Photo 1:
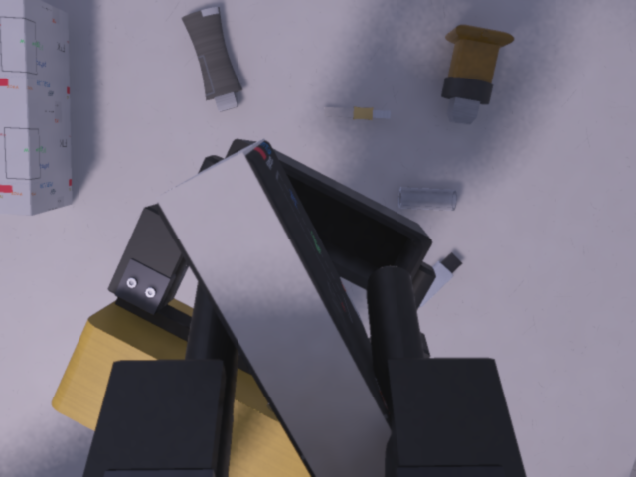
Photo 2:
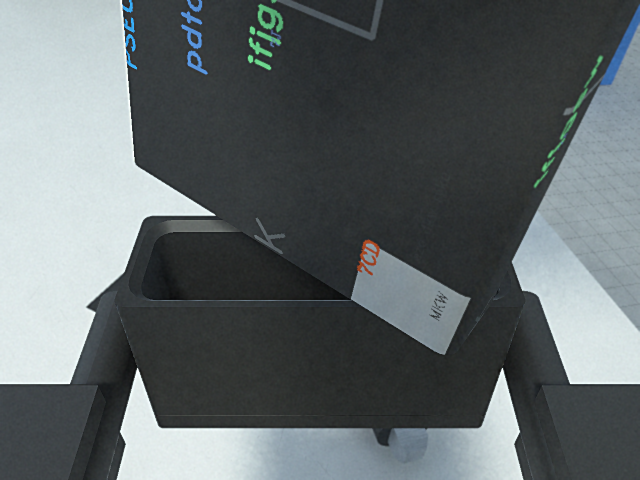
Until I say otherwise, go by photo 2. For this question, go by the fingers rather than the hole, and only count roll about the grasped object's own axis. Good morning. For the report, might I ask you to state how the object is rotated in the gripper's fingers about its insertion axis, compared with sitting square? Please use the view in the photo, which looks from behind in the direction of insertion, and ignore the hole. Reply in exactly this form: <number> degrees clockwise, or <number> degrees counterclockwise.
27 degrees counterclockwise
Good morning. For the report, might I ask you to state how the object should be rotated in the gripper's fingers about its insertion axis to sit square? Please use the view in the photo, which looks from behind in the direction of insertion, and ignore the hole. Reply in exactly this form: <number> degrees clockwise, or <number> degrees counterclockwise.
27 degrees clockwise
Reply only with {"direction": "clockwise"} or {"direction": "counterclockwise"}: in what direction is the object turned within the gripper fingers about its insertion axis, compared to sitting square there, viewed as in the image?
{"direction": "counterclockwise"}
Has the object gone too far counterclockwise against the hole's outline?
No
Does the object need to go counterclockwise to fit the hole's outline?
Yes
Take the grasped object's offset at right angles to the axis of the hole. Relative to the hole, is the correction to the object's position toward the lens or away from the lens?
Away from the lens
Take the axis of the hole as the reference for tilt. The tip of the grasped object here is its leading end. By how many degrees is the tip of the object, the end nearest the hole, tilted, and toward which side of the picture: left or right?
8° to the left
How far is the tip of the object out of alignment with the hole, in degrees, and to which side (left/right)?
8 degrees, left
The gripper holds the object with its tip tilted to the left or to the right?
The tip is tilted to the left.
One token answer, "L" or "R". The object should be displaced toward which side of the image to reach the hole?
R
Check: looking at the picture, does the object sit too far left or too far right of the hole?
Too far left
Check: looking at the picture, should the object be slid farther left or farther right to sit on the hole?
Farther right
